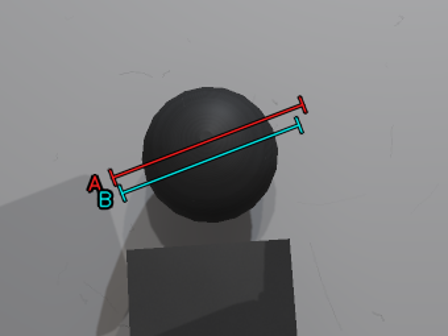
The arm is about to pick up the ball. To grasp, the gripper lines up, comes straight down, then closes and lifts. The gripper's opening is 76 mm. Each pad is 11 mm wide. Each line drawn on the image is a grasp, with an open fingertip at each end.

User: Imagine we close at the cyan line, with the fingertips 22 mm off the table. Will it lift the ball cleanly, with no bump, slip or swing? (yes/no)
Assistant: yes
